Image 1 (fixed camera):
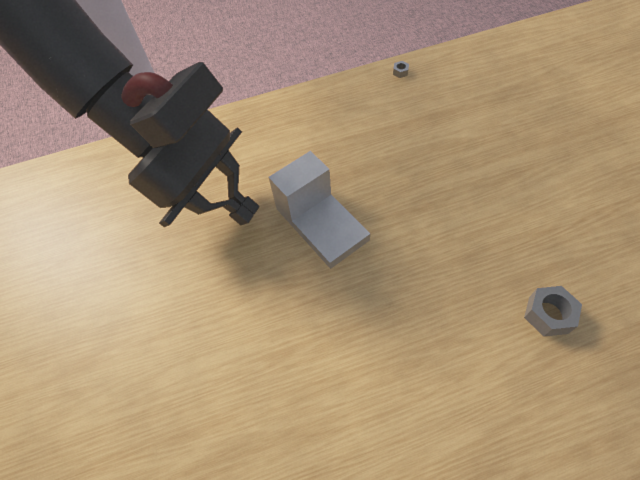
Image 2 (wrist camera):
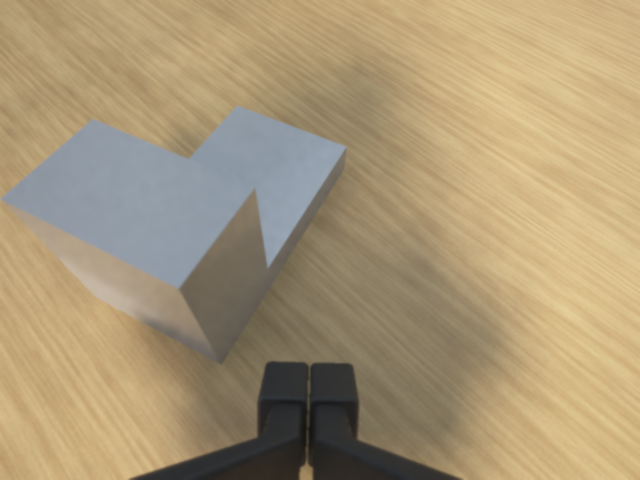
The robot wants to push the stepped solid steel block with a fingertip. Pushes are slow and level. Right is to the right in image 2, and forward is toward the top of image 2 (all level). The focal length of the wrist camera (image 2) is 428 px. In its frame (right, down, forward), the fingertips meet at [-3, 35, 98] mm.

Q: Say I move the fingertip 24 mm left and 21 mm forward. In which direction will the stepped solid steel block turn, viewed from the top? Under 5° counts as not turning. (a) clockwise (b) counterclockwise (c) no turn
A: a
